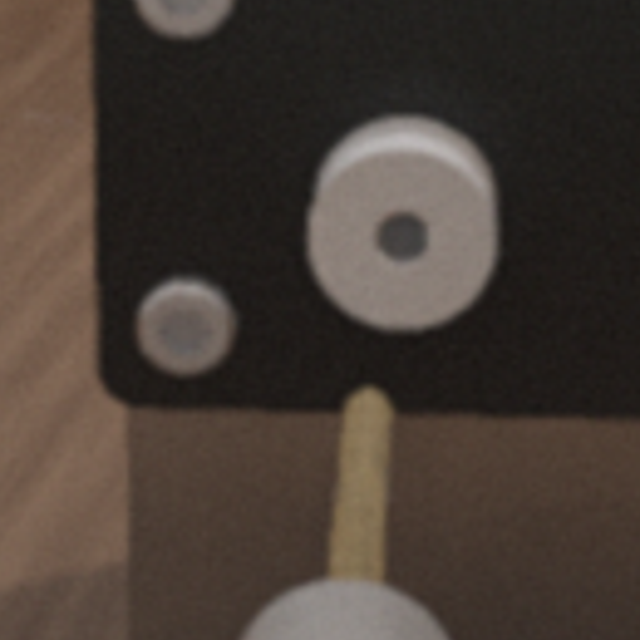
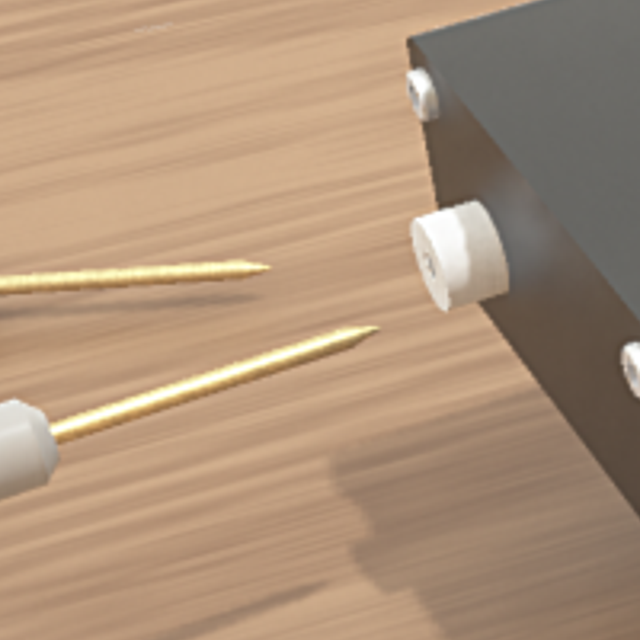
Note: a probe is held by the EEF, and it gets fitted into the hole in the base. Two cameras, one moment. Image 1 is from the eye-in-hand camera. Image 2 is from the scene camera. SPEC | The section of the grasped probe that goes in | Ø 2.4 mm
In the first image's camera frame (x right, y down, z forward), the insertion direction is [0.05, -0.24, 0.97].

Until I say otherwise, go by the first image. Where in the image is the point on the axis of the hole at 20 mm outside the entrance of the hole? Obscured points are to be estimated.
(390, 351)
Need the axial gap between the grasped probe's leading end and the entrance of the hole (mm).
6.4
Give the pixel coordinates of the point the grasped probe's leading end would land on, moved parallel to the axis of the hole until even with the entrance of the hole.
(374, 354)
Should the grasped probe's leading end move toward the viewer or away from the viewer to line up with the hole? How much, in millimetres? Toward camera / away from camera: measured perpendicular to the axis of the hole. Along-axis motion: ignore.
6.9 mm toward
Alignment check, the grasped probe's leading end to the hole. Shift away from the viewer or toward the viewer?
toward
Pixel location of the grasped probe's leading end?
(369, 390)
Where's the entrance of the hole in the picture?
(402, 239)
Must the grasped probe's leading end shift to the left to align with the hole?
no
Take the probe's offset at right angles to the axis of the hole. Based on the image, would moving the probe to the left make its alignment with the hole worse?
Yes
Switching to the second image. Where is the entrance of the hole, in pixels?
(430, 265)
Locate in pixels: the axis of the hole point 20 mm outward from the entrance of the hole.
(251, 321)
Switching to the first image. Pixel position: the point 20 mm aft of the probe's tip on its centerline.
(358, 525)
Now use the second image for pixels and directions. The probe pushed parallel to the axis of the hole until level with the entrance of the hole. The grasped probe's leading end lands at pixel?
(434, 310)
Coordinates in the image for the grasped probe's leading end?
(379, 327)
